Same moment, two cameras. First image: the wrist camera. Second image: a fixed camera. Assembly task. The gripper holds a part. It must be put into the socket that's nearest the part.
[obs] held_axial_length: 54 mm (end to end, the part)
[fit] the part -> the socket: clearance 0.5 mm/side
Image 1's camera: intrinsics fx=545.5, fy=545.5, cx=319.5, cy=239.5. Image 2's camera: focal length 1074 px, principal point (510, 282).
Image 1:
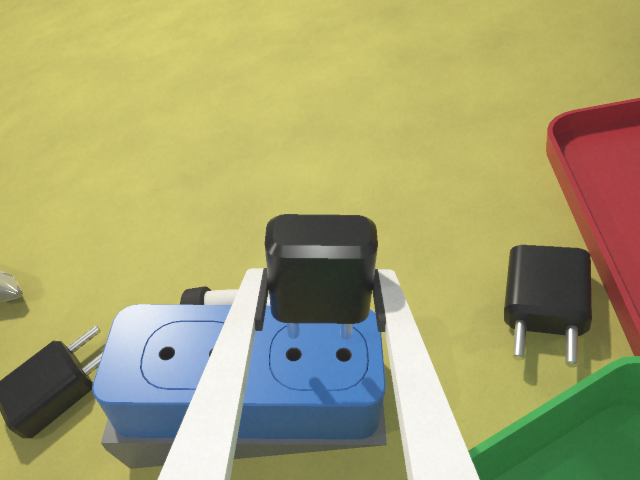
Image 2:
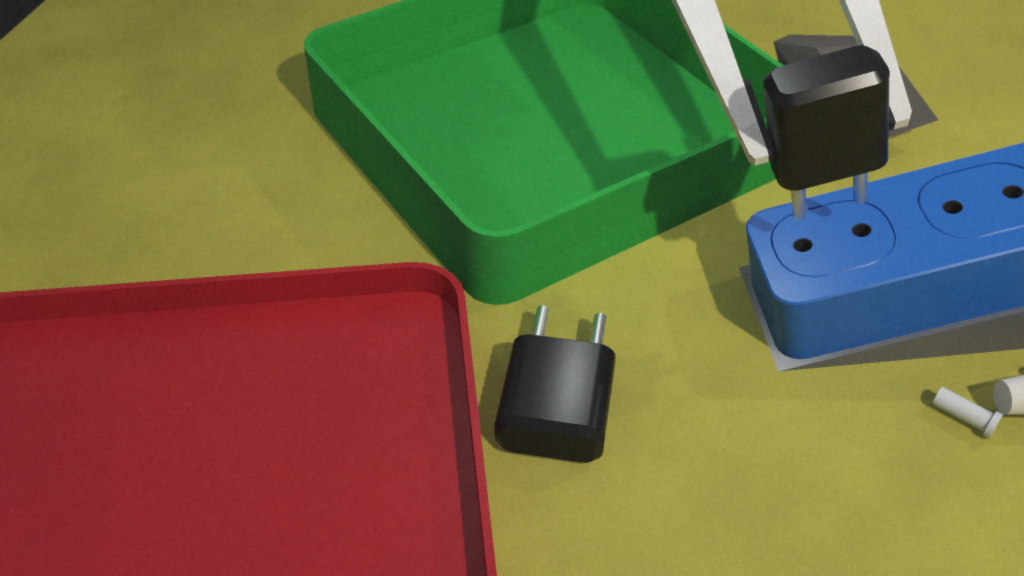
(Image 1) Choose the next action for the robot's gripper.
It's lined up and straight, so push it straight in.
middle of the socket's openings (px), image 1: (318, 354)
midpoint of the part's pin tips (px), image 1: (319, 334)
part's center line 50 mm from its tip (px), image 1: (321, 239)
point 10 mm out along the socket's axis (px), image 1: (318, 339)
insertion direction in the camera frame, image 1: [0.00, 0.69, 0.73]
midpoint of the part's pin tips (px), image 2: (830, 207)
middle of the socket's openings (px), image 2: (832, 237)
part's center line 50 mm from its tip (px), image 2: (825, 80)
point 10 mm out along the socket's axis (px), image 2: (831, 215)
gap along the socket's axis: 13 mm
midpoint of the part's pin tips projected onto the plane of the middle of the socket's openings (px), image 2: (831, 237)
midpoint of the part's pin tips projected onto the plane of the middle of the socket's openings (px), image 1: (319, 354)
